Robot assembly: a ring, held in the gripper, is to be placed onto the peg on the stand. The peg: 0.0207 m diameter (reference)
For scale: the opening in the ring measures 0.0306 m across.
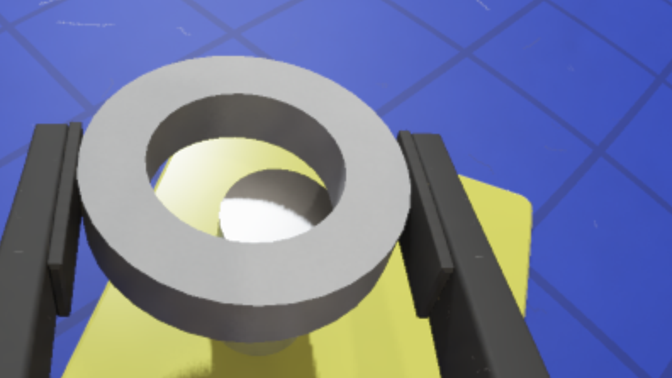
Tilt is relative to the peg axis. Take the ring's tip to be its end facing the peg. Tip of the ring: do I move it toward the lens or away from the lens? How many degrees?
Away from the lens, 4°
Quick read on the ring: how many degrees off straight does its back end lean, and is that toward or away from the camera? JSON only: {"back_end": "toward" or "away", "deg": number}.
{"back_end": "away", "deg": 4}
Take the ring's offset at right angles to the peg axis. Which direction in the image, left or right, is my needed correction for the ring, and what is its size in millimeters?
Right, 7.1 mm
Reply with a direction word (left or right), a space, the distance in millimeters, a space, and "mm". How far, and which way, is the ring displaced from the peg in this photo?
left 7.1 mm
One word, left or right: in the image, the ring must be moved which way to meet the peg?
right
